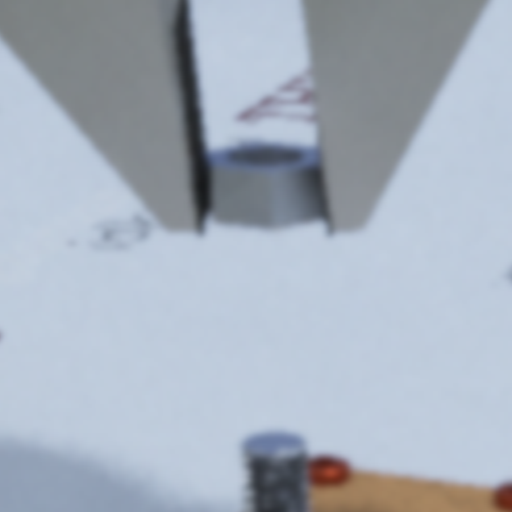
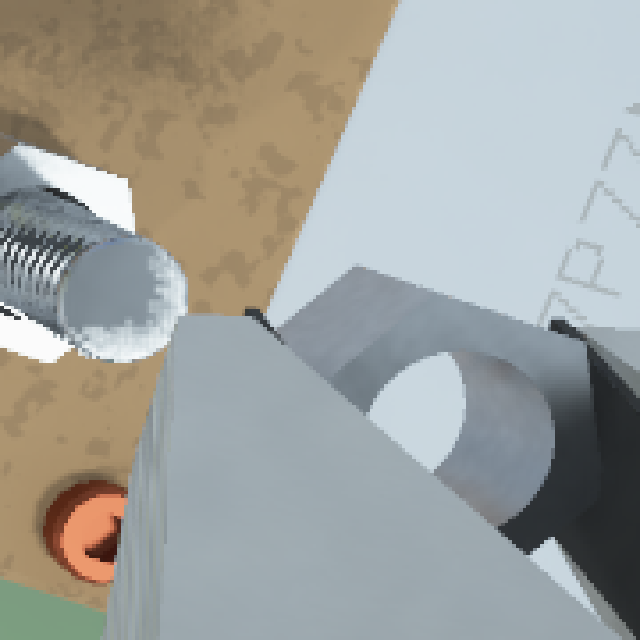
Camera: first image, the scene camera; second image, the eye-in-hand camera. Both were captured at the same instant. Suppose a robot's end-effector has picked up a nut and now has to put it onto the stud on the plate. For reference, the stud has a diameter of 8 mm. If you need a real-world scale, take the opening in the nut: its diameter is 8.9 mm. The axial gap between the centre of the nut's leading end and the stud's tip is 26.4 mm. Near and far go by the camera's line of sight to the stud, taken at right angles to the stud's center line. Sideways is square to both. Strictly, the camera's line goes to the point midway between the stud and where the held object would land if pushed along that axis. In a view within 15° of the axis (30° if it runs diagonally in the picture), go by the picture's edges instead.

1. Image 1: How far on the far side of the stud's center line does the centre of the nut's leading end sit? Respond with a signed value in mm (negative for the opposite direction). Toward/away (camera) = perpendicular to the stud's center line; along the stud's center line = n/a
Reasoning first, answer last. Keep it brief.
Image 1: leading end at x=266, y=215, stud at x=273, y=442
Image 2: leading end at x=373, y=407, stud at x=125, y=301
Let g be the gap along the axis, d the offset away from image 1's camera, and s the offset to the right in image 1
s ≈ 0.2 mm
In image 1 it looks 25.3 mm out along the axis: 0.94 g + 0.34 d = 25.3
In image 2 it looks -1.1 mm across the axis (down is positive): -0.83 d - 0.56 s = -1.1
Solving: g = 26.5 mm, d = 1.2 mm
Answer: 1.2
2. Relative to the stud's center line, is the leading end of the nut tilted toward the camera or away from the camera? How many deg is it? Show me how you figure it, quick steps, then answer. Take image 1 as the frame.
If it were straight, the nut would be seen about 73° from end-on
It's seen about 75° from end-on
Its rear end leans 75 - 73 = 2° away from the camera, so its leading end points toward the camera
Answer: Toward, 2°
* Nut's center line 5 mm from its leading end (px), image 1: x=266, y=171
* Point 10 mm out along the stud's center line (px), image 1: x=270, y=357
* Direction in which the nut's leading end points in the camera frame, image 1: [0.03, 0.98, 0.18]
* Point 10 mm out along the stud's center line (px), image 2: x=207, y=345
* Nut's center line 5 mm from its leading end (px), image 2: x=434, y=434
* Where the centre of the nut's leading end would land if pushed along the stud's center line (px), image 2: x=127, y=282
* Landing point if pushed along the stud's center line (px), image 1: x=275, y=438
